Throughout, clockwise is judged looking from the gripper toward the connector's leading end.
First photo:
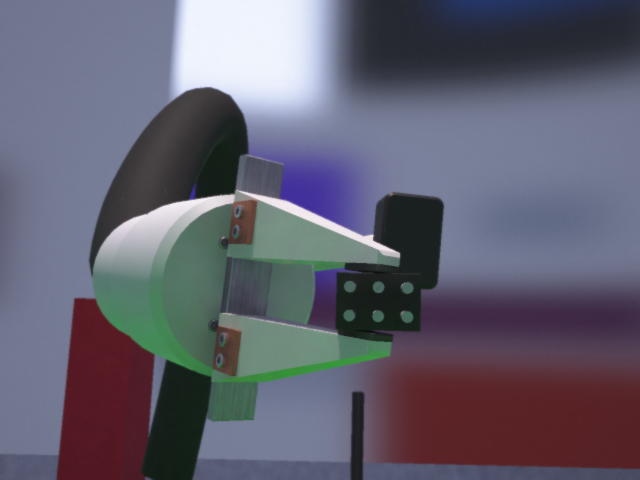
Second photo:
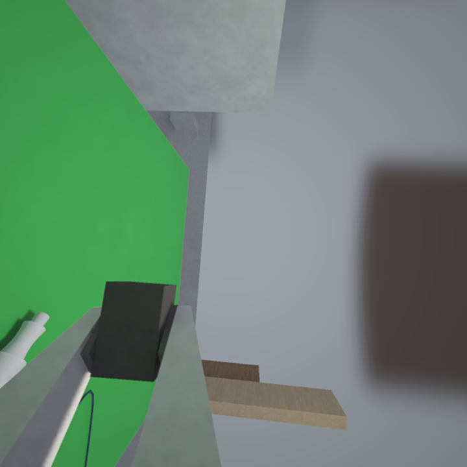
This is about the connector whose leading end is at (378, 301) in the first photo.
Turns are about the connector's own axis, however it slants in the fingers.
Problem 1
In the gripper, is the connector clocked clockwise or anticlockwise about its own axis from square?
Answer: clockwise
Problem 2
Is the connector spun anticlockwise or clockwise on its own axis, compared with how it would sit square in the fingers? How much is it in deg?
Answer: clockwise, 5°
